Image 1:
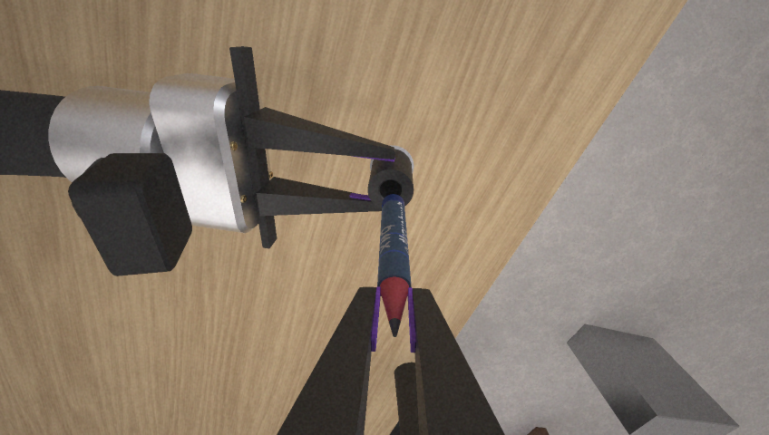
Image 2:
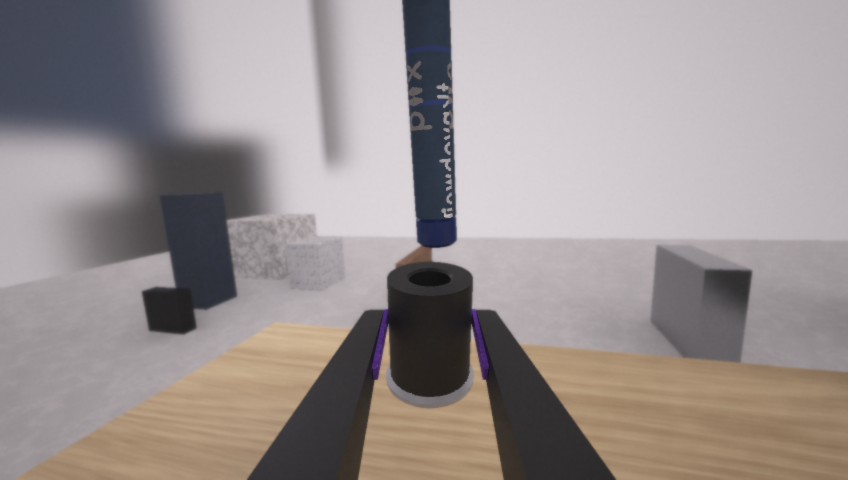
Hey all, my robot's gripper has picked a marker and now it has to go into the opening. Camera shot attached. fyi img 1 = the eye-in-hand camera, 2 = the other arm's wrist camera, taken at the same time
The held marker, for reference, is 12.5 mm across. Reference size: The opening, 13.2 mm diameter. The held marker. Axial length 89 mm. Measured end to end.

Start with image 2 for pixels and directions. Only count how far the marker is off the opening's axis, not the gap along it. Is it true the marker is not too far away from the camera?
No
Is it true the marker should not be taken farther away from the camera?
Yes
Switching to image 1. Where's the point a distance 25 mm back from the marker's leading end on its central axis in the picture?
[393, 226]
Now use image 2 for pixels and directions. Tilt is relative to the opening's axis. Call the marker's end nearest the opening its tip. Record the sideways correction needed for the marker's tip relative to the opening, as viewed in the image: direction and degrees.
Left, 3°
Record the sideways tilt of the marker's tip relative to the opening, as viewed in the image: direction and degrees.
Right, 3°
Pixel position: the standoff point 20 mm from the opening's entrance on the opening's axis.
[430, 214]
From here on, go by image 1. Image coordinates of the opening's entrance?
[390, 190]
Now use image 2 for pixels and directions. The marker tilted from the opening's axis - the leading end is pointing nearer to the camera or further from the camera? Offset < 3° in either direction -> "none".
none
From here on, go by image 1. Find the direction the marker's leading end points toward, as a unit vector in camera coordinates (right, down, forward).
[0.01, -0.49, 0.87]
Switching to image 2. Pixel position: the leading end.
[437, 243]
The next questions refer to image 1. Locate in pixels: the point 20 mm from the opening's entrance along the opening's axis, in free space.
[389, 208]
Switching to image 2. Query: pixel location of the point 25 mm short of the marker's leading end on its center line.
[433, 161]
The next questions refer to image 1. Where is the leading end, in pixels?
[393, 203]
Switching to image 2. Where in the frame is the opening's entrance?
[430, 276]
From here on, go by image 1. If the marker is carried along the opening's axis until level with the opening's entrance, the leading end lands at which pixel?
[393, 194]
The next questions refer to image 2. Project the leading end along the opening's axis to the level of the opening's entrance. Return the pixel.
[436, 274]
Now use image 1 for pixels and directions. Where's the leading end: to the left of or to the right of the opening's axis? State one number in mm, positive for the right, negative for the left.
2
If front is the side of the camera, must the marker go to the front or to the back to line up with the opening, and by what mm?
To the front, 2 mm.
